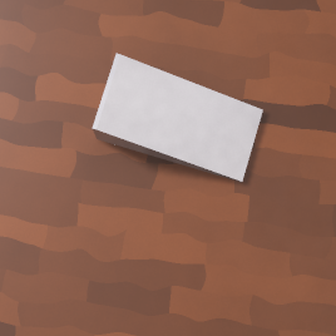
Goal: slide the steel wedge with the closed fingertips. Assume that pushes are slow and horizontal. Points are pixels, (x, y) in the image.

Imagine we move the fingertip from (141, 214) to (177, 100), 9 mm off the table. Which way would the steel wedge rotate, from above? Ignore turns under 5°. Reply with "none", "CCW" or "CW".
CCW
